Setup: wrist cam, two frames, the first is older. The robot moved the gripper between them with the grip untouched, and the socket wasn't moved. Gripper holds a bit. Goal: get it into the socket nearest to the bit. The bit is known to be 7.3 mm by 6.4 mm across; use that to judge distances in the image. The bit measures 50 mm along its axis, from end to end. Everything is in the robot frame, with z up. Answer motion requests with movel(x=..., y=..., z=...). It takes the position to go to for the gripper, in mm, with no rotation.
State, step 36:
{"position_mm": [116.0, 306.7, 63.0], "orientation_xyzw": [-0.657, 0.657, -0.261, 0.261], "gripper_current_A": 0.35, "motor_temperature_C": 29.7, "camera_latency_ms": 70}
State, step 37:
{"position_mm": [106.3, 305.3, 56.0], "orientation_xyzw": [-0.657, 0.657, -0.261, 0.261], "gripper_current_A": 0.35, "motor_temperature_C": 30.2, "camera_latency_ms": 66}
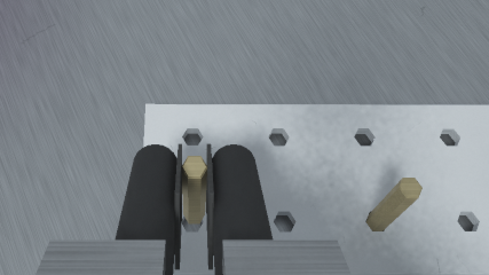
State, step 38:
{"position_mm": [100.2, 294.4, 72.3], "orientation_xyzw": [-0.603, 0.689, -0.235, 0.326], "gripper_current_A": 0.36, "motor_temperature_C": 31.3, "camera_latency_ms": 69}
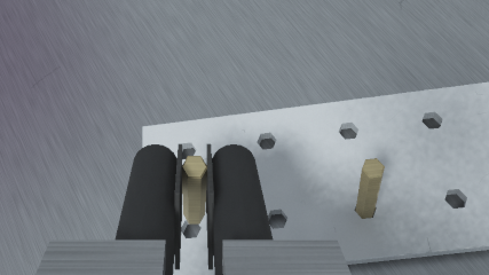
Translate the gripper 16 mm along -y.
movel(x=100.2, y=278.4, z=72.3)
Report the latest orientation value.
[-0.603, 0.689, -0.235, 0.326]
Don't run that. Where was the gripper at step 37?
[106.3, 305.3, 56.0]
